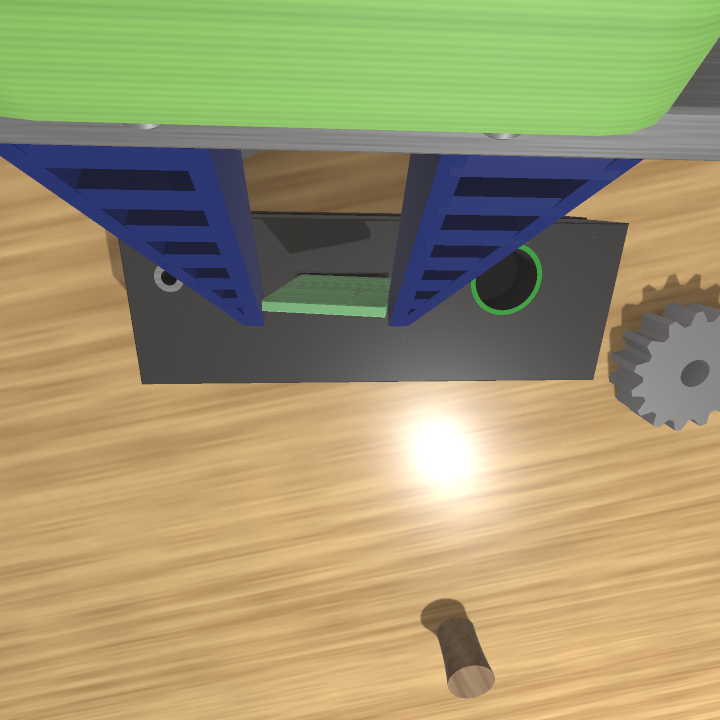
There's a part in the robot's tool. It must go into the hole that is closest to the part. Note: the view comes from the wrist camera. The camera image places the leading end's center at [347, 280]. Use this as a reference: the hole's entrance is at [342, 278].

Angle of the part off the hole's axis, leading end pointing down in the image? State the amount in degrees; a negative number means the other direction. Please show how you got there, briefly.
Leading end at [347, 280]
30 mm back along its center line: [324, 306]
If it were straight, that would be at [356, 307]
The difference has a component of 0.9 px up in the image
At about 5.07 px/mm, that's 0.9 / 5.07 = 0.2 mm
Its tail end leans asin(0.2 / 30) = 0° that way
Answer: 0

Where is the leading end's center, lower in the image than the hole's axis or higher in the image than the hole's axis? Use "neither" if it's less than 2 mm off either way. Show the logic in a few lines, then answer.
Leading end at [347, 280], hole at [342, 278]
Gap along the axis ≈ 10.0 mm
Pushed straight in, it lands at [345, 273]
Its miss has a component of 4.6 px up in the image
Scale that way ≈ 3.62 px/mm
Offset = 4.6 / 3.62 = 1.3 mm
Answer: neither

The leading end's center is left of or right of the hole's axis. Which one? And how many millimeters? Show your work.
Leading end at [347, 280], hole at [342, 278]
Gap along the axis ≈ 10.0 mm
Pushed straight in, it lands at [345, 273]
Its miss has a component of 3.4 px right
Scale that way ≈ 3.6 px/mm
Offset = 3.4 / 3.6 = 0.9 mm
Answer: right, 0.9 mm

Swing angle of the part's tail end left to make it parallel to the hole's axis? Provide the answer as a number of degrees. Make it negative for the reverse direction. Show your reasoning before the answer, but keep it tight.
Leading end at [347, 280]
30 mm back along its center line: [324, 306]
If it were straight, that would be at [356, 307]
The difference has a component of 32.4 px left
At about 5.16 px/mm, that's 32.4 / 5.16 = 6.3 mm
Its tail end leans asin(6.3 / 30) = 12° that way, so its leading end points right
Answer: -12

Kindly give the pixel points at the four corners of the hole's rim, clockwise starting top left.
[297, 273], [386, 274], [385, 283], [297, 283]

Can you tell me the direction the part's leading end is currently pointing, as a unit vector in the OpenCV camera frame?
[0.14, -0.35, 0.93]
